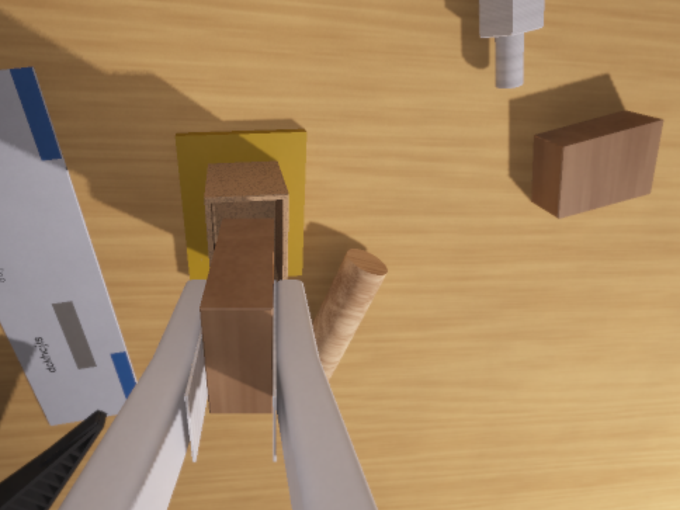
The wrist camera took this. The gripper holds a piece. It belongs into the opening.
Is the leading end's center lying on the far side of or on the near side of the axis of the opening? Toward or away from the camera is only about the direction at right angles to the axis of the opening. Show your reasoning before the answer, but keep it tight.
Leading end at x=249, y=262, opening at x=248, y=254
Gap along the axis ≈ 2.7 mm
Pushed straight in, it lands at x=249, y=257
Its miss has a component of 2.7 px to the far side
Scale that way ≈ 2.44 px/mm
Offset = 2.7 / 2.44 = 1.1 mm
Answer: Far side
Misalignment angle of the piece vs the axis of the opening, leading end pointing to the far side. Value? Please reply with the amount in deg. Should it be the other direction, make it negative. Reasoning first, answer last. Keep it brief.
If it were straight, the piece would be seen about 35° from end-on
It's seen about 35° from end-on
Its back end leans 35 - 35 = 0°
Answer: 0
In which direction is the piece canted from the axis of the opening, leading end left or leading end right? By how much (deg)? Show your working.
Leading end at x=249, y=262
30 mm back along its center line: x=242, y=327
If it were straight, that would be at x=256, y=327
The difference has a component of 13.1 px left
At about 3.76 px/mm, that's 13.1 / 3.76 = 3.5 mm
Its back end leans asin(3.5 / 30) = 7° that way, so its leading end points right
Answer: 7° right
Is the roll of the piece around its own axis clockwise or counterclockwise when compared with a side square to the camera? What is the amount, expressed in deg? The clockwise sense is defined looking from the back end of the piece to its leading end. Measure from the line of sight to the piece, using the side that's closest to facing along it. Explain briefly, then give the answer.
Across its leading end, its midline runs from x=226, y=262 to x=272, y=262
Square to the camera, that would run from x=226, y=260 to x=272, y=264
So it's rolled about 6° counterclockwise
Answer: 6° counterclockwise
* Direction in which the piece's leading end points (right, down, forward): [0.00, -0.38, 0.92]
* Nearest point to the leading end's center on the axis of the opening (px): x=249, y=259
